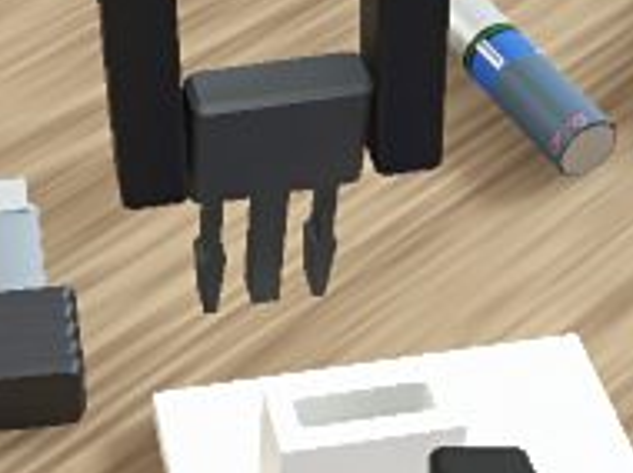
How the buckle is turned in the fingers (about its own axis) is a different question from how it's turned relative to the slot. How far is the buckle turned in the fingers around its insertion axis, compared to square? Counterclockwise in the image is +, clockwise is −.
3.8°

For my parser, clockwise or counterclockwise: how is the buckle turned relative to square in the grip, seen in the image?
counterclockwise

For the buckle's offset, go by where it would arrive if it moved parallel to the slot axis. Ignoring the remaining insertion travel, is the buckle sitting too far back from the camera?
Yes.

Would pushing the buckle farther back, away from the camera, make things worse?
Yes

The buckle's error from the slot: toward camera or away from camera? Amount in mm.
Away from camera, 7.3 mm.

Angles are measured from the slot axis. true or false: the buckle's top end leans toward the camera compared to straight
true

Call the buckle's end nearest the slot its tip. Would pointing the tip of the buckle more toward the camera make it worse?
No

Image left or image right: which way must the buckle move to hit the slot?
Image right

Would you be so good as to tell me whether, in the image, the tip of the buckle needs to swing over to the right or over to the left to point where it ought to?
It needs to swing 1.6° over to the right.

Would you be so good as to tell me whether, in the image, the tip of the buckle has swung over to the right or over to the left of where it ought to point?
It has swung 1.6° over to the left.
